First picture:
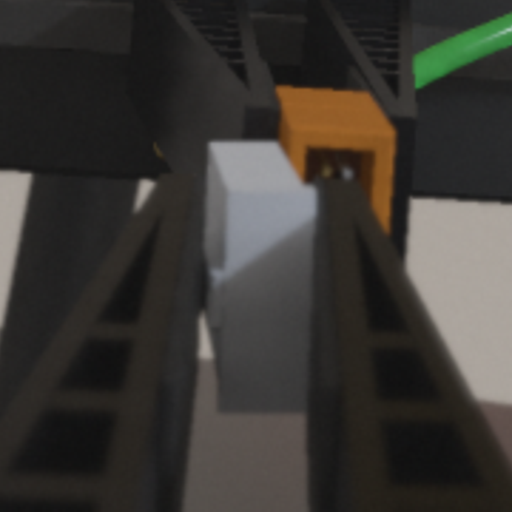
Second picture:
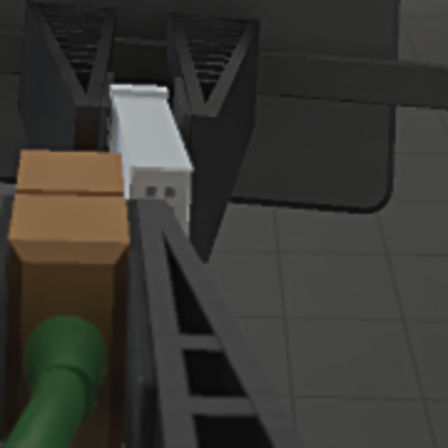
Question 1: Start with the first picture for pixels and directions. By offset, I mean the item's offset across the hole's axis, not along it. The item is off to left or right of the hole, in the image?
Left
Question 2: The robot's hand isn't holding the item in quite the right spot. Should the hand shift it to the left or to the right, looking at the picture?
It should shift it to the right.
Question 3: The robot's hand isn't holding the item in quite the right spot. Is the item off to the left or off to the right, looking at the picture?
It's off to the left.
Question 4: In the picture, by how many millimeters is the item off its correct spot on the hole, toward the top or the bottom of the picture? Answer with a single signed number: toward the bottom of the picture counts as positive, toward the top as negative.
-1.0 mm
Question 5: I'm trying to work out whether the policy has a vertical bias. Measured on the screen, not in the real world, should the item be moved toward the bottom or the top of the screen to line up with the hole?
Bottom
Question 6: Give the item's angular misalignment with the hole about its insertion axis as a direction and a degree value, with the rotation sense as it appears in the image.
anticlockwise 2 deg
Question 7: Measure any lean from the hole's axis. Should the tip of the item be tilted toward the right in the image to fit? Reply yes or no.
yes
